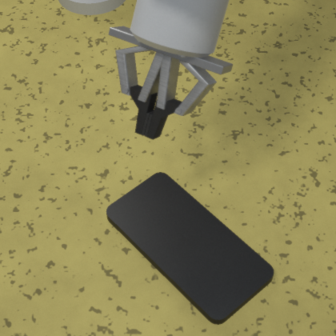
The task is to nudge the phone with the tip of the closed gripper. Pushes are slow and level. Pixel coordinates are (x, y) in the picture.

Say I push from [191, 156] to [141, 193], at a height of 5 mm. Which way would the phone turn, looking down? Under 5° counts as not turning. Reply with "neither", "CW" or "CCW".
CCW
